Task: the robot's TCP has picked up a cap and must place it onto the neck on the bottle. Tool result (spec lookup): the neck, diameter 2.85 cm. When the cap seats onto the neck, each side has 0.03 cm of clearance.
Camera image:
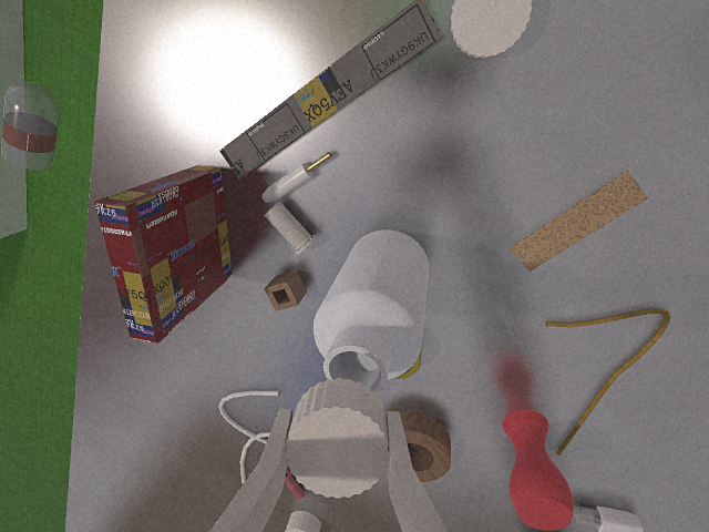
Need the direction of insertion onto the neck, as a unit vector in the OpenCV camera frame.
[0.22, -0.43, 0.88]
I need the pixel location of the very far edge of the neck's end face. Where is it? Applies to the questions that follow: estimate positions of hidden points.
(347, 394)
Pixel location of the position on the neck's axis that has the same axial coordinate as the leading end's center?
(339, 419)
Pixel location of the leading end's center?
(339, 420)
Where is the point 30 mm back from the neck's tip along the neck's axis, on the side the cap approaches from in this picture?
(337, 428)
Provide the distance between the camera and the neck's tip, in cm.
17.3 cm
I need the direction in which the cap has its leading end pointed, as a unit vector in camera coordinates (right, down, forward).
[0.01, -0.21, 0.98]
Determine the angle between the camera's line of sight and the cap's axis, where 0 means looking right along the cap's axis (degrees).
34°
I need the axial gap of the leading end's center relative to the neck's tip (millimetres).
26 mm
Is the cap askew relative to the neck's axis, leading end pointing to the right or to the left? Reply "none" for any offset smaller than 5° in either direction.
left
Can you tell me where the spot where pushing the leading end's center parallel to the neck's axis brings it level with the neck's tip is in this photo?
(354, 373)
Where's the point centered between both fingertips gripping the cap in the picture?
(339, 423)
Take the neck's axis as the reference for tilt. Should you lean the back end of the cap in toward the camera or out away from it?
away
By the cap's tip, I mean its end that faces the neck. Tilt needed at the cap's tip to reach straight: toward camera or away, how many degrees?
Toward, 17°
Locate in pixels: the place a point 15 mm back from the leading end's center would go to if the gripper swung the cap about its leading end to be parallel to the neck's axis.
(329, 454)
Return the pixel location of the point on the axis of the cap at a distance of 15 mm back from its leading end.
(337, 446)
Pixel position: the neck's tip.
(354, 373)
